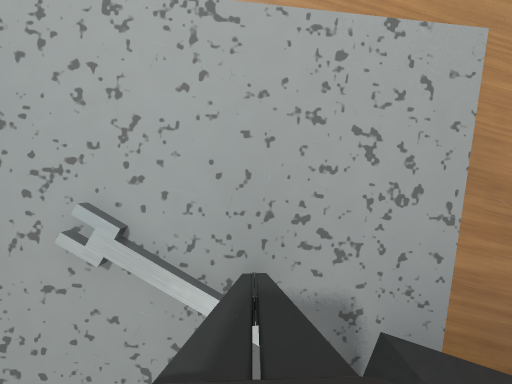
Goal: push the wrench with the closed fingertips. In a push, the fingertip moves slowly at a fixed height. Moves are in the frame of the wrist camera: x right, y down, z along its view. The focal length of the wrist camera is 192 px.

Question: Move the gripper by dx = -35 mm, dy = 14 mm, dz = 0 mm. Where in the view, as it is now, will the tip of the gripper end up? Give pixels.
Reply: (202, 304)

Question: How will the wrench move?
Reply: It slides, and turns clockwise by about 15° (seen from above).

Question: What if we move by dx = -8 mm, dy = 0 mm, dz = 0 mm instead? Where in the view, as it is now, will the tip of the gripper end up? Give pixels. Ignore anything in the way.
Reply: (243, 284)
